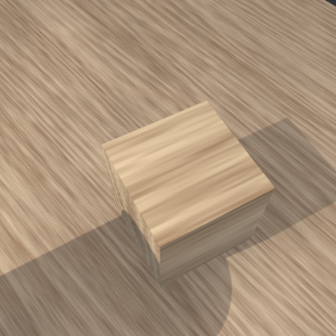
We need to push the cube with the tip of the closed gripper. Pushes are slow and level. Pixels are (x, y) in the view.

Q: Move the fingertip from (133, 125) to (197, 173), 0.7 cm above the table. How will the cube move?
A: It slides, and turns clockwise by about 15° (seen from above).
